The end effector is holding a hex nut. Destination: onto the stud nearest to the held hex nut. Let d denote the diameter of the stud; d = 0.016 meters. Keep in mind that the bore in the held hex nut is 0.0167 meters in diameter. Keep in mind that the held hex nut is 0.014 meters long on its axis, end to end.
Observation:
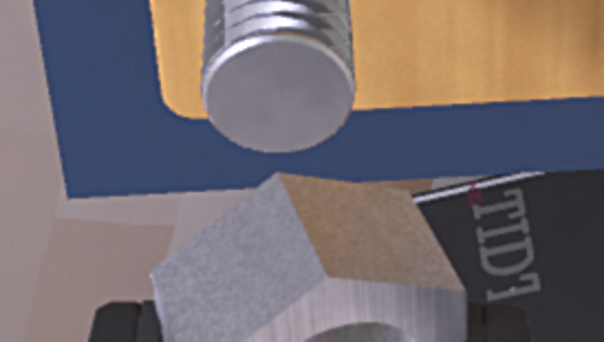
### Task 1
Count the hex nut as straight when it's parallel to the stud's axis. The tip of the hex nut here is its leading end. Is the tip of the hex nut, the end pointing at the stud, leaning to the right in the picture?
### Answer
No

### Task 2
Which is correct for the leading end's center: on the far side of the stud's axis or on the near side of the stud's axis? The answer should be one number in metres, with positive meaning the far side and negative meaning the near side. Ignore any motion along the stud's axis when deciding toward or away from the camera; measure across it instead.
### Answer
0.0117

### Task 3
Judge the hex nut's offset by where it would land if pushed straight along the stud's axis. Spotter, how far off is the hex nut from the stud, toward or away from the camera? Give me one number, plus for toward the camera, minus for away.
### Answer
-11.7 mm

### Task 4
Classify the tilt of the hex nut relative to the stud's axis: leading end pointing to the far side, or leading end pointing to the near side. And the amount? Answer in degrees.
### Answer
0.3° to the near side

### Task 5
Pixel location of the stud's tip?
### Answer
(278,97)

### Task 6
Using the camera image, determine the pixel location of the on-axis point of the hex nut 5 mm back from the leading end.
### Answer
(303,319)

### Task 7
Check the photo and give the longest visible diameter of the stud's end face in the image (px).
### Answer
144

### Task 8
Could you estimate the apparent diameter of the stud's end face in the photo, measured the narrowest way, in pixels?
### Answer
110

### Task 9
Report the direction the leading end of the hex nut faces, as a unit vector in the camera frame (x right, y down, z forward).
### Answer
[-0.35, -0.48, 0.80]

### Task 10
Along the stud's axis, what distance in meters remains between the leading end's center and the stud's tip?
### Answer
0.0131 m

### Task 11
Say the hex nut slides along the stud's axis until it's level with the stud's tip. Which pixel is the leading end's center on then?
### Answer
(284,184)
